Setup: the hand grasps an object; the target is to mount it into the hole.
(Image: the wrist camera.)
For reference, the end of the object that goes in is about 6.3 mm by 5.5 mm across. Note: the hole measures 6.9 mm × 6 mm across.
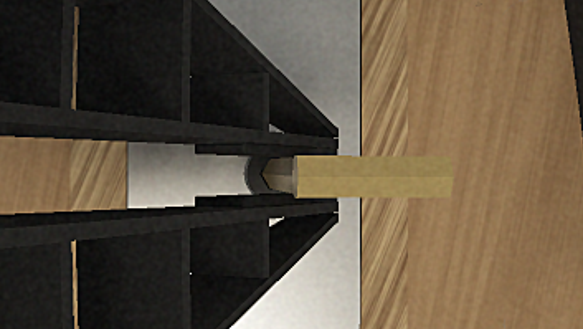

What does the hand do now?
It's lined up and straight, so push it straight in.
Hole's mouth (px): (277, 173)
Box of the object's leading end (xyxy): [262, 159, 293, 188]
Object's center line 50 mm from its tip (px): (318, 176)
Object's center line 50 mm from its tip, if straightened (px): (318, 173)
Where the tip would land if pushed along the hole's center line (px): (277, 173)
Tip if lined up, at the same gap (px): (278, 173)
